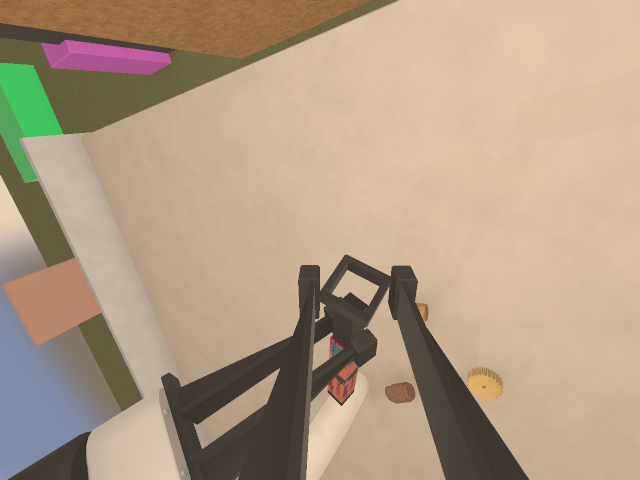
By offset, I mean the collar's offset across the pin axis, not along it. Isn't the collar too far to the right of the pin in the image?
Yes
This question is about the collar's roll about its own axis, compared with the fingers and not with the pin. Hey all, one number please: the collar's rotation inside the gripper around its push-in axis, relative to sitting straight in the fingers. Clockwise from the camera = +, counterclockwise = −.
31°
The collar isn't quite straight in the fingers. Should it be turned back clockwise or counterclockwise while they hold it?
It should be turned back counterclockwise, 31 degrees.
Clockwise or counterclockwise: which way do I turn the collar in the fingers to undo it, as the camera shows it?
counterclockwise
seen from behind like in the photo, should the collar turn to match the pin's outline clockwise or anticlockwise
clockwise
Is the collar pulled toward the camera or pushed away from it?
pulled
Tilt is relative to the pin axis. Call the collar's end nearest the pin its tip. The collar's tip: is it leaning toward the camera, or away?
away
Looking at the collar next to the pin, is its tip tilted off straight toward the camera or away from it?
Its tip is tilted off away from the camera.
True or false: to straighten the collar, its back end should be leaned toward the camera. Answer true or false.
false
